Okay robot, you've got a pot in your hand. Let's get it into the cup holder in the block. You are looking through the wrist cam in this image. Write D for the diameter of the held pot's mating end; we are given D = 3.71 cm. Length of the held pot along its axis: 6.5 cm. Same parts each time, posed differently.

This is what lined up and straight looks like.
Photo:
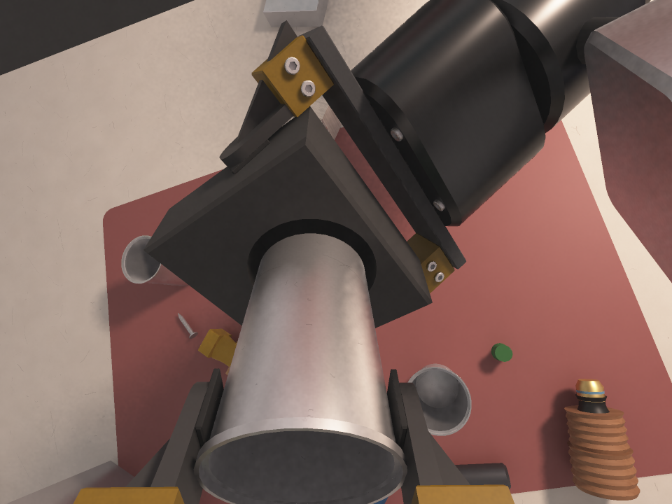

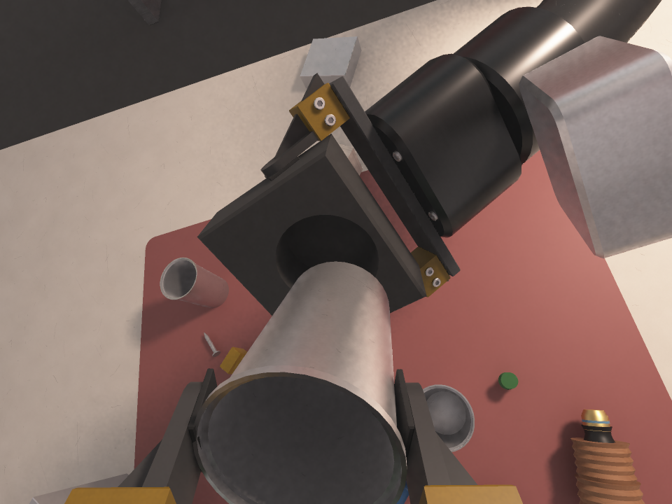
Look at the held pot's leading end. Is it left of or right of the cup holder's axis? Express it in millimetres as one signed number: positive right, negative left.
7
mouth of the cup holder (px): (326, 262)
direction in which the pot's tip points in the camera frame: [0.14, -0.35, 0.92]
